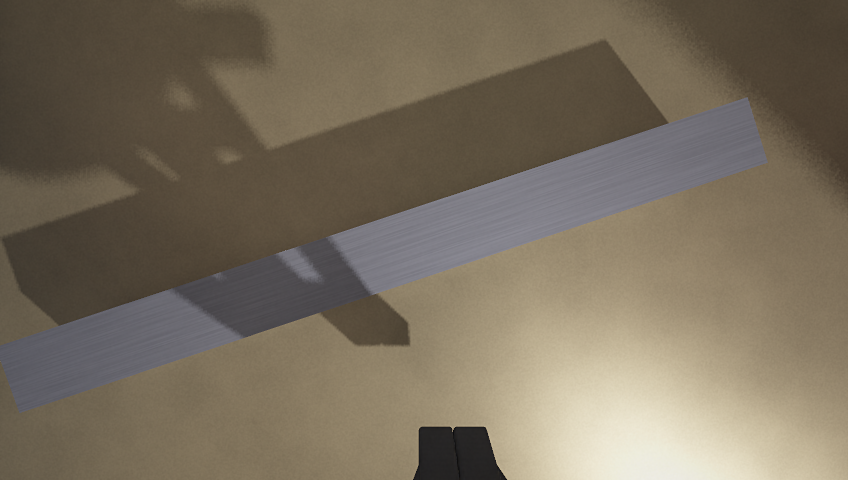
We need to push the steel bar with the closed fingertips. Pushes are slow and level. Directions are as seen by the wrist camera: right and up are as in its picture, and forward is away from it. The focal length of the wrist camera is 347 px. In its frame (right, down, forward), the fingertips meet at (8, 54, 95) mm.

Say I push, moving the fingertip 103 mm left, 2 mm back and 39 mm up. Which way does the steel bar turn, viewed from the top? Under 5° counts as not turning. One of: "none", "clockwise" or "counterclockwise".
clockwise

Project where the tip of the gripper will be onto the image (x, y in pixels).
(67, 297)

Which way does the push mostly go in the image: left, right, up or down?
left
